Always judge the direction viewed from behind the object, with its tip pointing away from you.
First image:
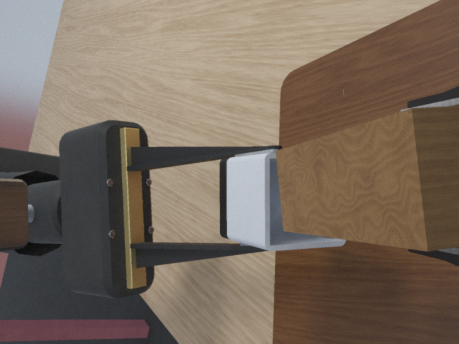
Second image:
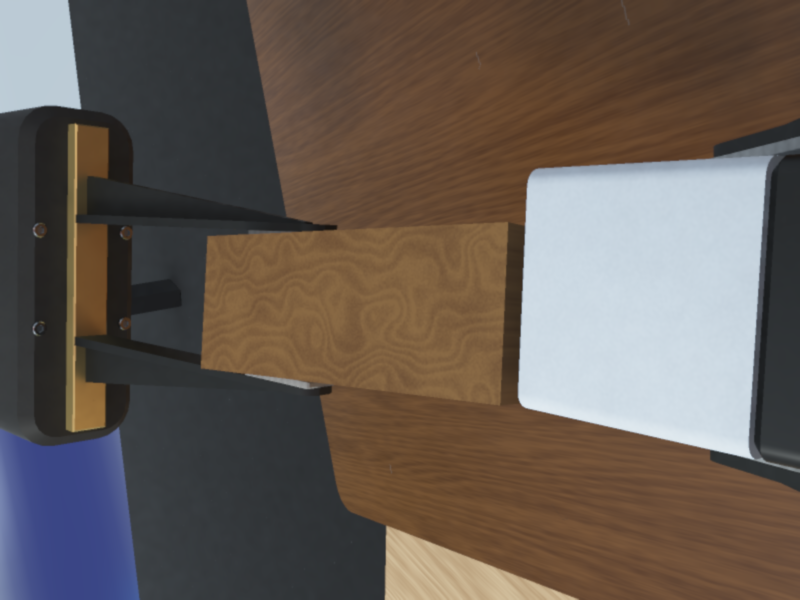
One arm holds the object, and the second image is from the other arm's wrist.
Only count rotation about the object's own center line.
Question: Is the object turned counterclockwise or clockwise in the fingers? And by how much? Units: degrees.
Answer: counterclockwise, 4.6 degrees
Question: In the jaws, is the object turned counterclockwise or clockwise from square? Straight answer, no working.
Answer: counterclockwise
